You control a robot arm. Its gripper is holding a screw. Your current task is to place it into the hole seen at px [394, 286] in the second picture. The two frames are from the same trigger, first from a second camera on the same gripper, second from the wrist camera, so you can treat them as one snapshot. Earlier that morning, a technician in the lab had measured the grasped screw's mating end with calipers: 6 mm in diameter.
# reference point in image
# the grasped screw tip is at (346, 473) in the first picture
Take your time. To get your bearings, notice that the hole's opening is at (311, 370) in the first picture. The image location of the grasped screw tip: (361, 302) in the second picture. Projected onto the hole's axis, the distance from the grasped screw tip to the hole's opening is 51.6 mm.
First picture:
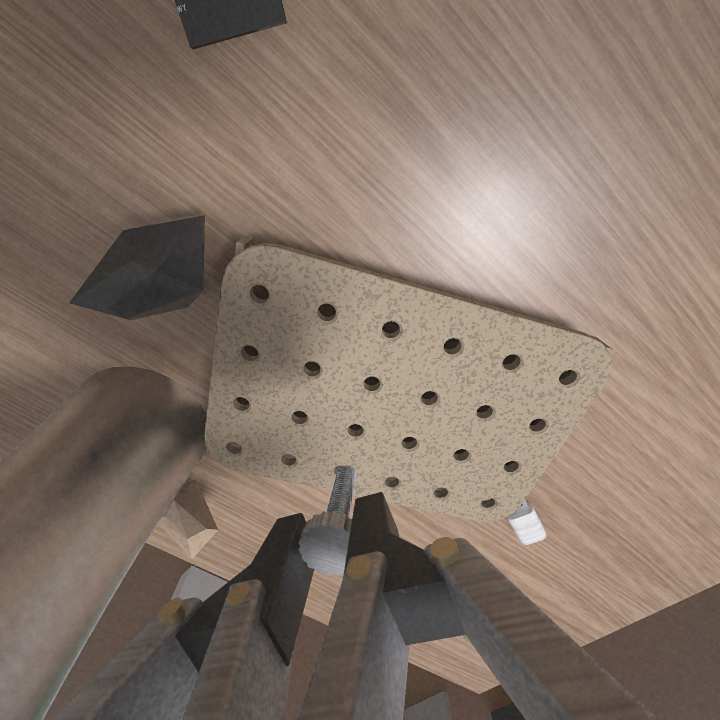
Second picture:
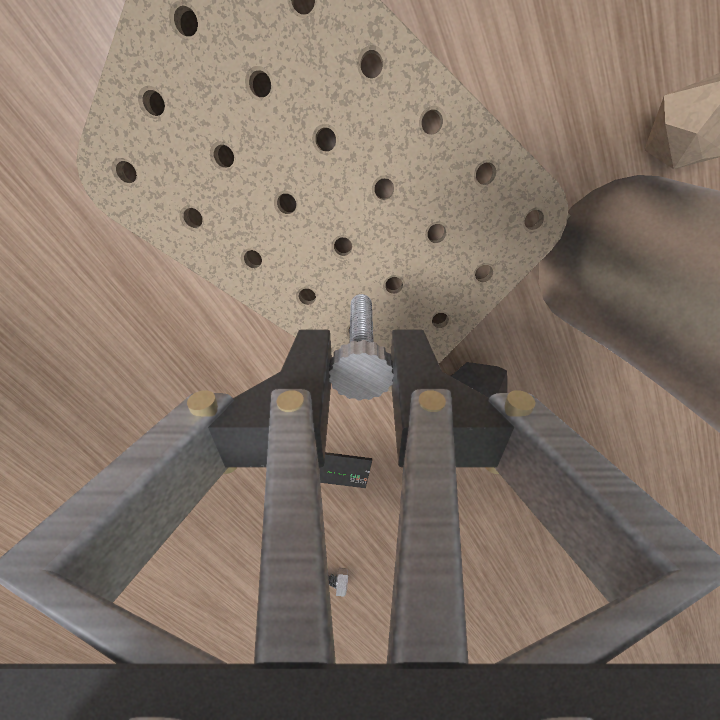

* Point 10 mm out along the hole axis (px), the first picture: (308, 382)
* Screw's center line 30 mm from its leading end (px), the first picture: (329, 550)
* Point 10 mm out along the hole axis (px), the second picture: (395, 294)
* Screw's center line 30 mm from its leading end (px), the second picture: (361, 377)
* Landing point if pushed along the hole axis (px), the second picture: (362, 256)
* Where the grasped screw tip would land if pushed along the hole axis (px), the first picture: (351, 383)

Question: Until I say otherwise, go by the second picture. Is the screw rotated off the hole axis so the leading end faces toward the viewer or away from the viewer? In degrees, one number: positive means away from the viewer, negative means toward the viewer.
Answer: -12

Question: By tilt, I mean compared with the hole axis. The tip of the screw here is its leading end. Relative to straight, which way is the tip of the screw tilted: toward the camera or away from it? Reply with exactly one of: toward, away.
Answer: toward

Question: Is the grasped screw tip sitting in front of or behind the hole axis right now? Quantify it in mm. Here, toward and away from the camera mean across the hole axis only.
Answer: In front, 14 mm

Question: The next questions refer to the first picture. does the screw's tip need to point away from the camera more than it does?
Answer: no

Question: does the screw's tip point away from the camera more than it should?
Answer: yes

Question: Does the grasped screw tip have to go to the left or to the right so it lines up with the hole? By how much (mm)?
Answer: Left, 17 mm

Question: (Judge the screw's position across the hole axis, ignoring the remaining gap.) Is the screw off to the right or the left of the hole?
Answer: It's off to the right.
